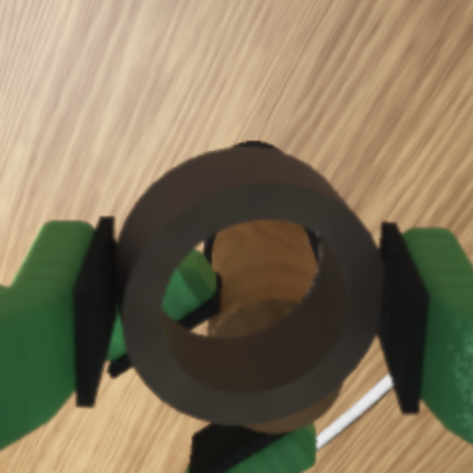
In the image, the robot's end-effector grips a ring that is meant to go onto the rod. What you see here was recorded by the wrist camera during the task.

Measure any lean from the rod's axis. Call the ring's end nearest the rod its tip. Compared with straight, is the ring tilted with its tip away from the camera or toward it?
It's tilted with its tip toward the camera.
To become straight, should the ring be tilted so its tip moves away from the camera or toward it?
It should be tilted so its tip moves away from the camera.
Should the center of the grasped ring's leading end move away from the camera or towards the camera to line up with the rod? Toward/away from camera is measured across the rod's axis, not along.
Away
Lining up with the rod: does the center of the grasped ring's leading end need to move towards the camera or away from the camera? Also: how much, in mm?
18.7 mm away
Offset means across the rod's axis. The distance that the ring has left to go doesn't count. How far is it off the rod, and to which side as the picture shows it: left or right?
4.3 mm to the left
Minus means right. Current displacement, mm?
4.3 mm
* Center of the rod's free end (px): (275, 366)
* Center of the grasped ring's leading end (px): (235, 260)
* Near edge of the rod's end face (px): (270, 298)
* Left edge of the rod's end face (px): (205, 372)
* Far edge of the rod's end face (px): (280, 432)
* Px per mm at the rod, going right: 6.9
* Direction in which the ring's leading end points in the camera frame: [-0.21, -0.30, 0.93]
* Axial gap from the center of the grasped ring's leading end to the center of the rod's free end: 8.1 mm
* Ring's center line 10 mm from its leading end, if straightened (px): (236, 285)
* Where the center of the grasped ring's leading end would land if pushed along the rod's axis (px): (235, 243)
